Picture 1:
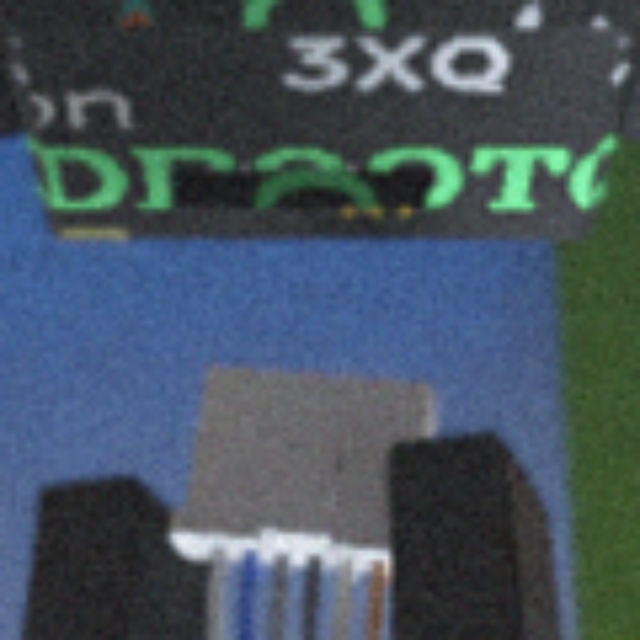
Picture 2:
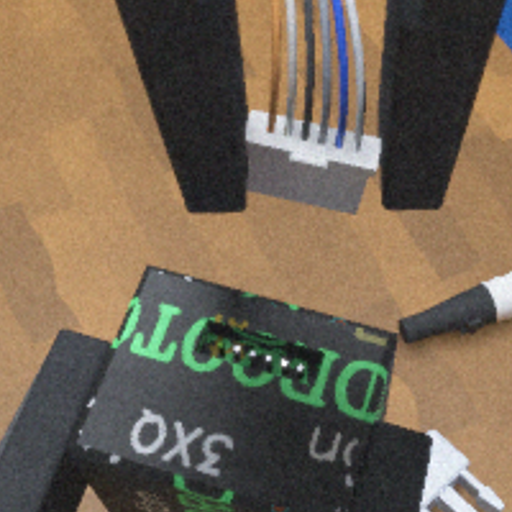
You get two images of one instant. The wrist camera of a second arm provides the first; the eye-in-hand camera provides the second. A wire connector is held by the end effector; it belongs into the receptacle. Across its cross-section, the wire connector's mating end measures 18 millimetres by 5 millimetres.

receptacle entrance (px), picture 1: [298, 187]
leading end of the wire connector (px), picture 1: [322, 385]
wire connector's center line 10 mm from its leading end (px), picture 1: [306, 503]
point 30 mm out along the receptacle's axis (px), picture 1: [296, 601]
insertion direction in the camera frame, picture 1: [0.00, -0.88, 0.47]
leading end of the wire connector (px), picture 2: [302, 189]
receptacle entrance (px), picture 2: [259, 352]
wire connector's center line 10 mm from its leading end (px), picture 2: [309, 155]
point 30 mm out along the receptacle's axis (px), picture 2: [246, 256]
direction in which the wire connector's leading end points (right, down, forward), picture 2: [-0.12, 0.47, 0.87]
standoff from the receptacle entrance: 3.5 mm
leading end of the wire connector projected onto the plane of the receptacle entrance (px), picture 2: [302, 201]
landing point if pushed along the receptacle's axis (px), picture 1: [322, 344]
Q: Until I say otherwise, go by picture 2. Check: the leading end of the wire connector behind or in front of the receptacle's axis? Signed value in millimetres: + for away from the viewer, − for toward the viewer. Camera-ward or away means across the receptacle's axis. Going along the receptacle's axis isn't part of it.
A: 25.1
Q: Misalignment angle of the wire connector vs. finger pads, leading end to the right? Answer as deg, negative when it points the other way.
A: -7.4
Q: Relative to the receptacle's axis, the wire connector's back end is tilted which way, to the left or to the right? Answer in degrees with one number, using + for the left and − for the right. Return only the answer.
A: -7.3
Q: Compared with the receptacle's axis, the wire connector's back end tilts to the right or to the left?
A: right
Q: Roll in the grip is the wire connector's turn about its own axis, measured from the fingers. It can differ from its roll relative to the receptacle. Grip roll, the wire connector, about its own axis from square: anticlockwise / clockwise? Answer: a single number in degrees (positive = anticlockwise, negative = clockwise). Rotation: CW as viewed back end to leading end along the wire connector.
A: -11.3
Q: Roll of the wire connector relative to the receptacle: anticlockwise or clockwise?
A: anticlockwise
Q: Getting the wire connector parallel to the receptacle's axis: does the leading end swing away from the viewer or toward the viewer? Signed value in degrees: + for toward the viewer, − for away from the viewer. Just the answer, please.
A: 1.3
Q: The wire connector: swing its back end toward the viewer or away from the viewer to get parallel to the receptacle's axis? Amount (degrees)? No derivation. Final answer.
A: 1.3° away
